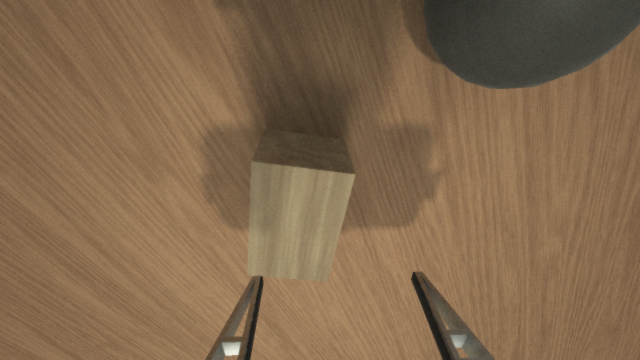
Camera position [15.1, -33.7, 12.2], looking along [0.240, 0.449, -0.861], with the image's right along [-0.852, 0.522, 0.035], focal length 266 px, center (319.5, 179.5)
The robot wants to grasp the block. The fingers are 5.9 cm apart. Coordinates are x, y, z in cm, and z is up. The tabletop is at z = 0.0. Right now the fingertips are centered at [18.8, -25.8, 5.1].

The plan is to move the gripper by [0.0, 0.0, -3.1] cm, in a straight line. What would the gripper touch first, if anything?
The block

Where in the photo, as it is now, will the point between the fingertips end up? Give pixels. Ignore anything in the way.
[332, 225]

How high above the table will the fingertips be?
1.9 cm
